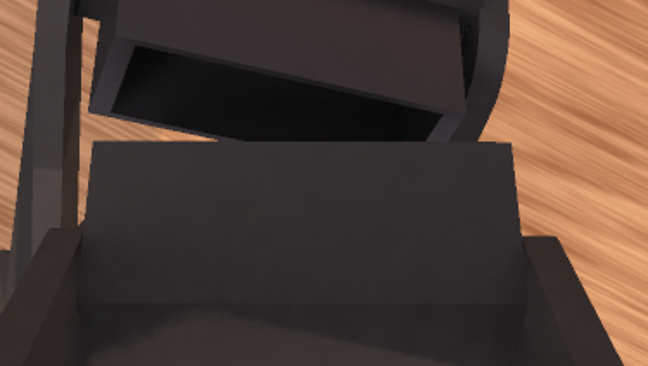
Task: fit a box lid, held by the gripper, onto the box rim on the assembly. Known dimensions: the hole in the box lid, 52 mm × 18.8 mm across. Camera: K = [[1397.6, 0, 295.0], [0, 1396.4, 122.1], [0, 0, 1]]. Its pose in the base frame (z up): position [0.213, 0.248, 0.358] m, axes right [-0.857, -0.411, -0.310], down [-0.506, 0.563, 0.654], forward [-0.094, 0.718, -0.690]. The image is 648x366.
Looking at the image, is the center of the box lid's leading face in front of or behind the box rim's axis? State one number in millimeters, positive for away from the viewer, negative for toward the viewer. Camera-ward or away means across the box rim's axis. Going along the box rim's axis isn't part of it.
+2
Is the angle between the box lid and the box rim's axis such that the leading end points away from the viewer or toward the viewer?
toward
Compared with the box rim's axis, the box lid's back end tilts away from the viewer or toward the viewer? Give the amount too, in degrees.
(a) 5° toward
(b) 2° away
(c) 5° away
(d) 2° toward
b
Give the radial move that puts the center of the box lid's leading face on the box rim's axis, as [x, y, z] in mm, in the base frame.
[3.8, -0.2, 1.3]
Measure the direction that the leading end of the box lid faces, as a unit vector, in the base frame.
[0.35, -0.03, -0.93]
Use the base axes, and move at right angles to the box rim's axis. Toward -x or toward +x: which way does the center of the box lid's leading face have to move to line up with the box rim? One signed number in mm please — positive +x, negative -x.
+4
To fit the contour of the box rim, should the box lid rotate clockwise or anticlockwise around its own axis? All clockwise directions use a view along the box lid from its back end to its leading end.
clockwise
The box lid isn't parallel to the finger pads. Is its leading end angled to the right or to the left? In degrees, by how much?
left, 1°
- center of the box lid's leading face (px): (301,185)
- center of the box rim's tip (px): (276,113)
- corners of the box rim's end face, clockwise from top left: (114,35), (466,114), (419,182), (87,112)
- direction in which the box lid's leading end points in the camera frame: [0.00, -0.81, 0.59]
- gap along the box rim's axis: 11 mm
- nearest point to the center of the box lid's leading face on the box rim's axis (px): (275,177)
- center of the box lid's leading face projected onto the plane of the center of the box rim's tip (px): (302,121)
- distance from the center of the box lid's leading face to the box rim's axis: 4 mm
